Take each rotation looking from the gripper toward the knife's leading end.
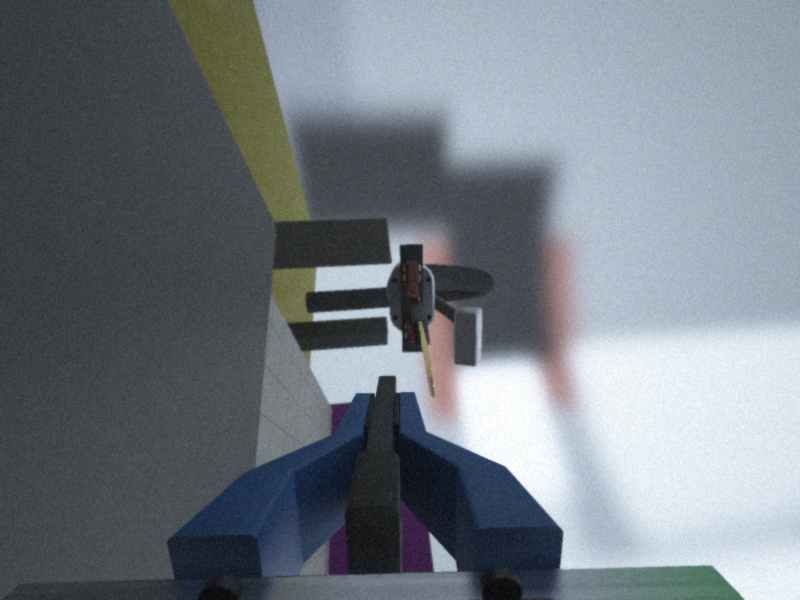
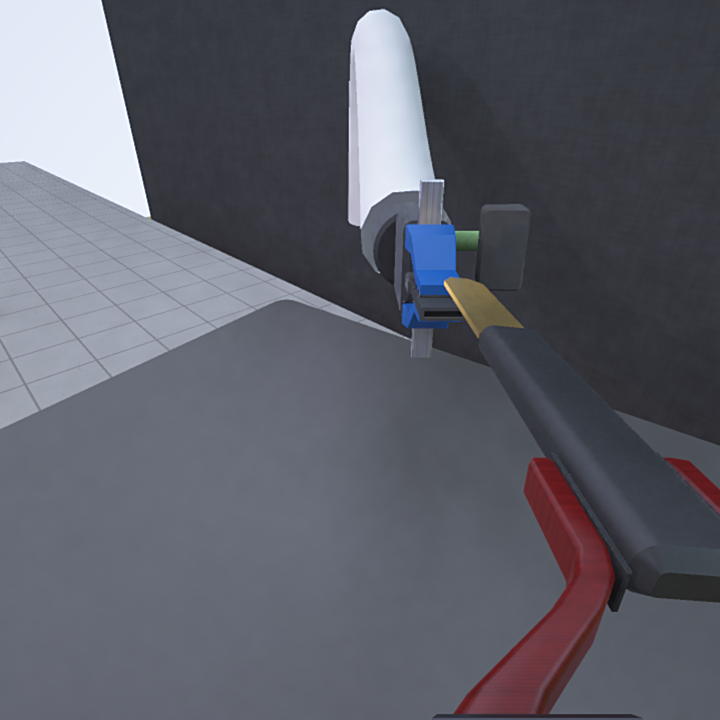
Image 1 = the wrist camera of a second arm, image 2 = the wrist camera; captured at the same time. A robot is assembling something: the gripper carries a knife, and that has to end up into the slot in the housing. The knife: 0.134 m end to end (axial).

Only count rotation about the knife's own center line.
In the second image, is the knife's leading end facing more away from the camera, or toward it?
away

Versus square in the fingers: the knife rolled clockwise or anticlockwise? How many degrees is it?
clockwise, 6°
